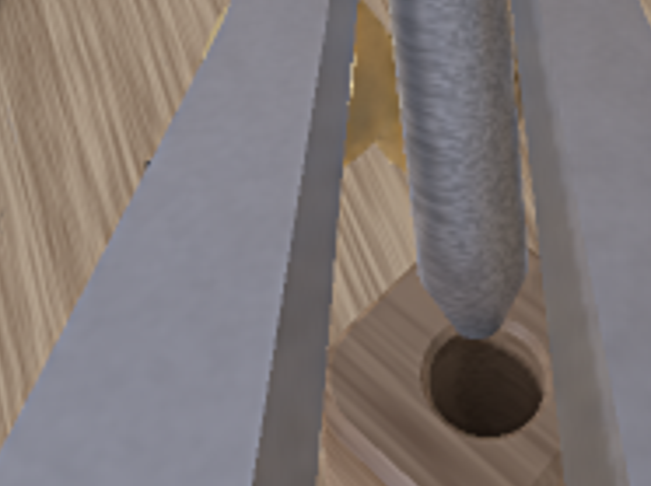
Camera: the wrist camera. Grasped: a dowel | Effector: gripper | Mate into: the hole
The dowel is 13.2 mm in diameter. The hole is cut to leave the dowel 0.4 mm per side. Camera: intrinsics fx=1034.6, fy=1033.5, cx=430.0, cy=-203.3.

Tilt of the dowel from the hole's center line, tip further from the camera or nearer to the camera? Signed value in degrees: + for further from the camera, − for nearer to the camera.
-9

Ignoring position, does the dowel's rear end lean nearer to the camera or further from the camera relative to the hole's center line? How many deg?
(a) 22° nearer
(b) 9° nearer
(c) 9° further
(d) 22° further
c

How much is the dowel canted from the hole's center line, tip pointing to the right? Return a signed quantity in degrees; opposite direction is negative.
5

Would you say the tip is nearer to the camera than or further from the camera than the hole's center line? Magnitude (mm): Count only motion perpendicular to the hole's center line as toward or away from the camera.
further, 4.1 mm

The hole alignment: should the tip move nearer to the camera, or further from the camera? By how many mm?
nearer, 4.1 mm

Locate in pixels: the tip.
[478, 318]

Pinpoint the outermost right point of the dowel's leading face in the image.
[503, 317]

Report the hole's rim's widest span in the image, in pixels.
117 px

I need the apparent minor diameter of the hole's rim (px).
109 px

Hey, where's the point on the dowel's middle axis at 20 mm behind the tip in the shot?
[465, 180]

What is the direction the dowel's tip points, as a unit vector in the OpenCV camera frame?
[0.09, 0.95, 0.29]

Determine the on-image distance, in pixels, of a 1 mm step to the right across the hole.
8.3

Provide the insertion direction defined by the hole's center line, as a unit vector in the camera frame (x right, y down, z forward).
[0.01, 0.90, 0.44]

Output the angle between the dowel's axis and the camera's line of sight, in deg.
46°

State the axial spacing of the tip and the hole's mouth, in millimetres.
4.5 mm

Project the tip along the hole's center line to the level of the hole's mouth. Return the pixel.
[477, 343]

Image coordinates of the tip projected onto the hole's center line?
[487, 349]
